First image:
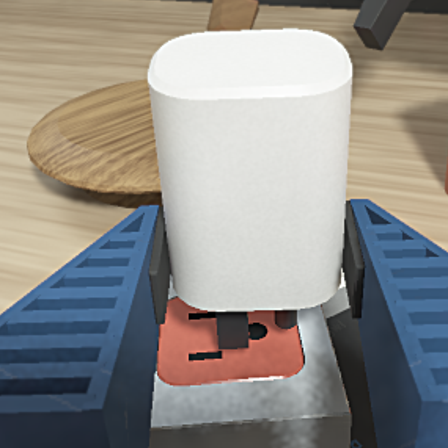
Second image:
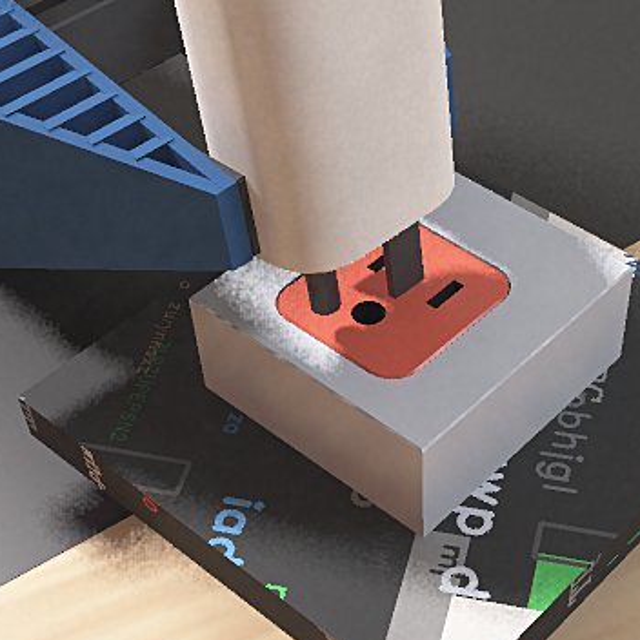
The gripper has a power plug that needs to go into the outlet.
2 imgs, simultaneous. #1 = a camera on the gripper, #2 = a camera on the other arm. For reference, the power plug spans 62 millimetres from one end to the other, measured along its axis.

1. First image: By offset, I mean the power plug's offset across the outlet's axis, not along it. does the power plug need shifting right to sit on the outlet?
no
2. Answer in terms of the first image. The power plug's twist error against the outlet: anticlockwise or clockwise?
The twist error is clockwise.
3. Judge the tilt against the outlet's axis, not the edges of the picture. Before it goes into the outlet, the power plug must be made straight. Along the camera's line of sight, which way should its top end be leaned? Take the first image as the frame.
Away from the camera
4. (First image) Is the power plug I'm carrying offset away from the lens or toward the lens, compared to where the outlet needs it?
It's offset toward the lens.
